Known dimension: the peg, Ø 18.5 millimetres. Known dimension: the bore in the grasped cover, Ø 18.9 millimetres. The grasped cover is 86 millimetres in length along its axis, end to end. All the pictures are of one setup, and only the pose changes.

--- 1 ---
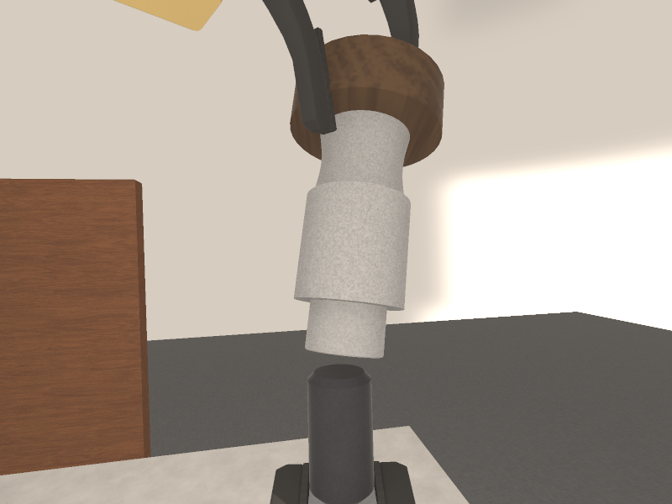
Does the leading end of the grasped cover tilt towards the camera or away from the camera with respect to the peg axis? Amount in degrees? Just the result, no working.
10° towards
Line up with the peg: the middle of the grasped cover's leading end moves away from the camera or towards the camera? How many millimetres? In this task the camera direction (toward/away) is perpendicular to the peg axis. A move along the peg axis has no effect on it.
1.0 mm towards
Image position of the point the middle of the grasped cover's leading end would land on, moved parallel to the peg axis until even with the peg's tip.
[344, 369]
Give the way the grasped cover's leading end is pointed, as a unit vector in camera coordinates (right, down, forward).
[-0.10, 0.97, -0.21]

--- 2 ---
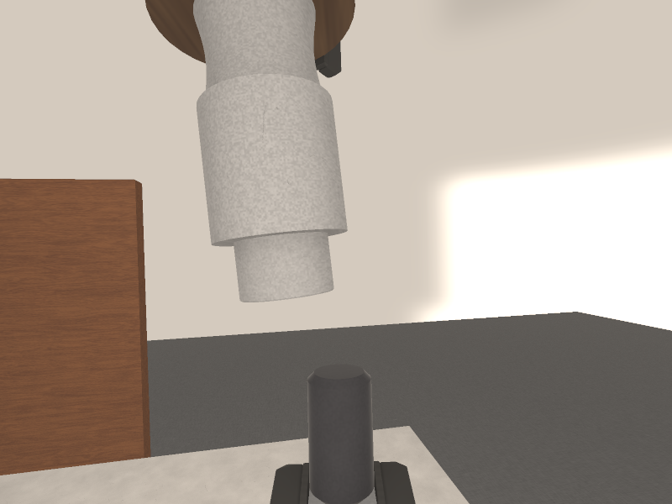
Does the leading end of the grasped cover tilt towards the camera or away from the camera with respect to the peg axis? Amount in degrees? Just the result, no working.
1° away
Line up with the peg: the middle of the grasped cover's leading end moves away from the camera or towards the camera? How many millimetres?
14.7 mm away
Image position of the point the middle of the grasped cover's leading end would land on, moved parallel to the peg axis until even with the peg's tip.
[289, 391]
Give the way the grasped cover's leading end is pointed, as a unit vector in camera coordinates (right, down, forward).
[0.12, 0.99, -0.02]

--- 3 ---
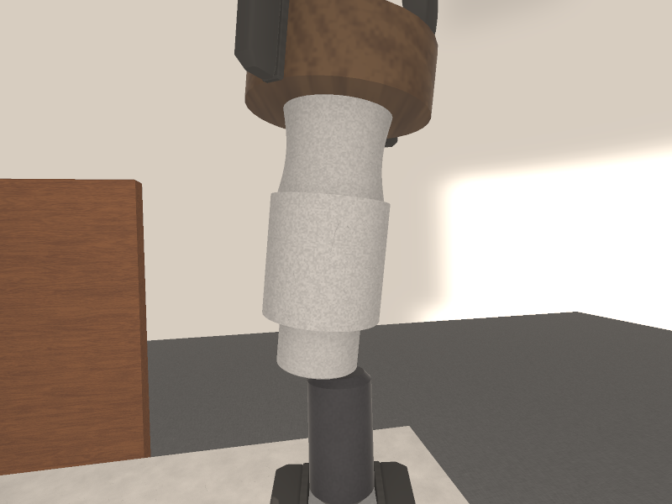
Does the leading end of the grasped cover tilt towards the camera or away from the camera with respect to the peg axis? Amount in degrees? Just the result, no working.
6° away
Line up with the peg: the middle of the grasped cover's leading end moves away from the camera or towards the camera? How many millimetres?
0.2 mm away
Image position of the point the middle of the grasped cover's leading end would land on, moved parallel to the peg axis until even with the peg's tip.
[317, 372]
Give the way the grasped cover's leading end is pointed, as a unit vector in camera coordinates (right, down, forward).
[-0.09, 0.99, 0.07]

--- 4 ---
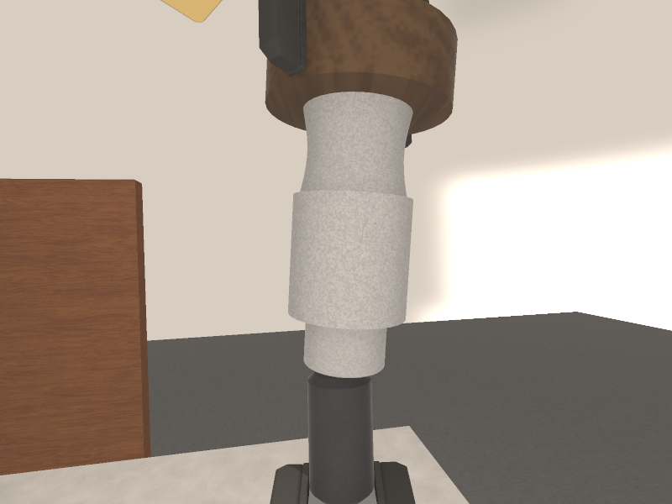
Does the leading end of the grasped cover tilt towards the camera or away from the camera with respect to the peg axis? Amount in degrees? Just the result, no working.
6° away
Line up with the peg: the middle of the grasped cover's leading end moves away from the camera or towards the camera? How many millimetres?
1.1 mm away
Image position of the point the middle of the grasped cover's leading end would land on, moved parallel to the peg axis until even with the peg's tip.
[344, 372]
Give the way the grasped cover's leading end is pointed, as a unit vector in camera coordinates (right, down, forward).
[-0.05, 1.00, 0.06]

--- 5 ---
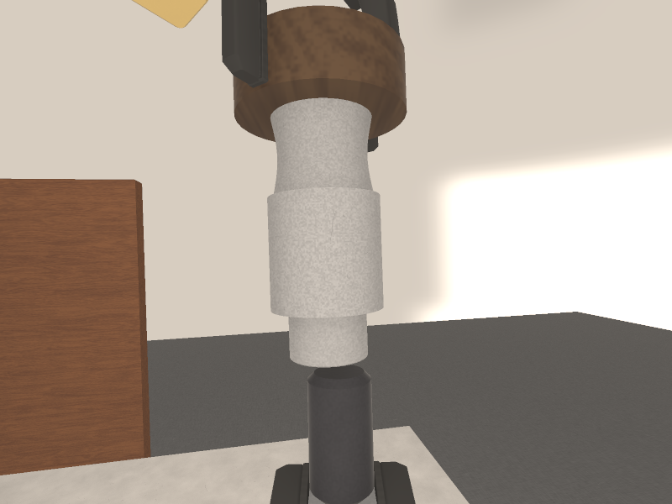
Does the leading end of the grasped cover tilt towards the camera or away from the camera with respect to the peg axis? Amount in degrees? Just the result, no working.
2° away
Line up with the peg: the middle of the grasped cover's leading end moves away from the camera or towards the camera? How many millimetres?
2.3 mm towards
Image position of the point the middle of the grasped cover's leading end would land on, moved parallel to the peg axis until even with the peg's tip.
[329, 369]
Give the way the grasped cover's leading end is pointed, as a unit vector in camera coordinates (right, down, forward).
[0.03, 1.00, 0.00]

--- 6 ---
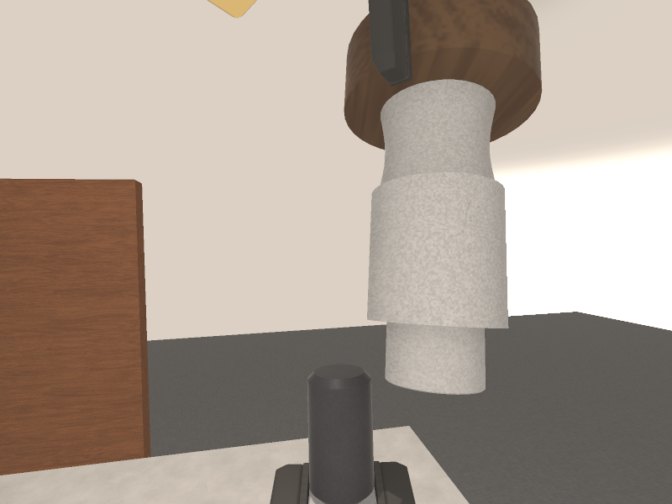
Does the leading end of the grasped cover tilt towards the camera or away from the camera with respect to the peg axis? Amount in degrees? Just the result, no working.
7° towards
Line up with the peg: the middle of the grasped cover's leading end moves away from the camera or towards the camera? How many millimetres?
14.2 mm away
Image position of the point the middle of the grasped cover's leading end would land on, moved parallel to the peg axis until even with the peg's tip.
[433, 389]
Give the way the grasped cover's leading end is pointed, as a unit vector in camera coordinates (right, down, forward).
[-0.05, 0.99, -0.16]

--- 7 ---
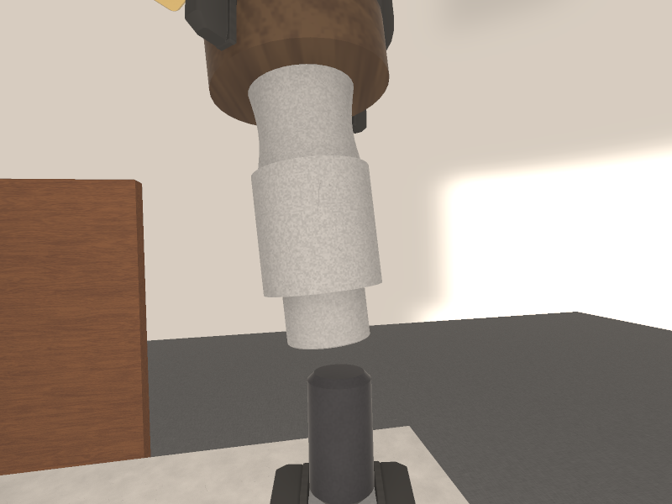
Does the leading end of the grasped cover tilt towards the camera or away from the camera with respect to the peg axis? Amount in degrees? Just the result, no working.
1° away
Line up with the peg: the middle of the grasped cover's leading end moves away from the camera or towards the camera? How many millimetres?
3.6 mm away
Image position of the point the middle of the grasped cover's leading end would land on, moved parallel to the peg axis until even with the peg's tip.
[329, 375]
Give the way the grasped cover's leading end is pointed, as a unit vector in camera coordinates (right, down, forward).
[0.11, 0.99, -0.03]

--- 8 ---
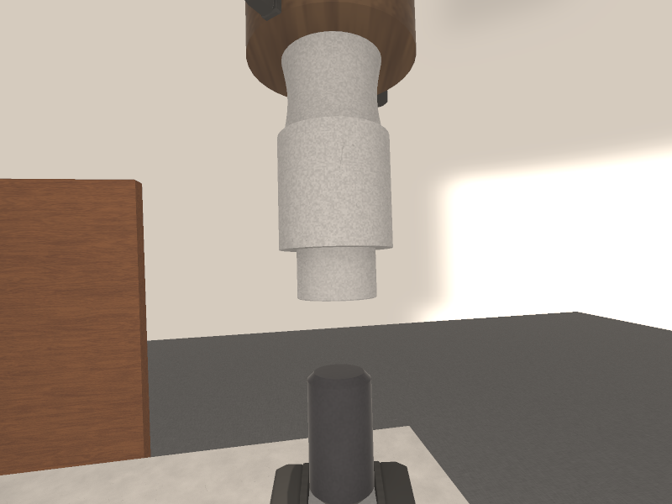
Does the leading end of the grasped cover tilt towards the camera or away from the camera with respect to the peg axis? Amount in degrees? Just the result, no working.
0°
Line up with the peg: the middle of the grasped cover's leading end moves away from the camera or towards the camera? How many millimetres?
0.0 mm
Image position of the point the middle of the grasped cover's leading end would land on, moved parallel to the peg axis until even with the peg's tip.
[339, 371]
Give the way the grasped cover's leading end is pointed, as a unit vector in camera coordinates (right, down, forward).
[0.02, 1.00, -0.04]
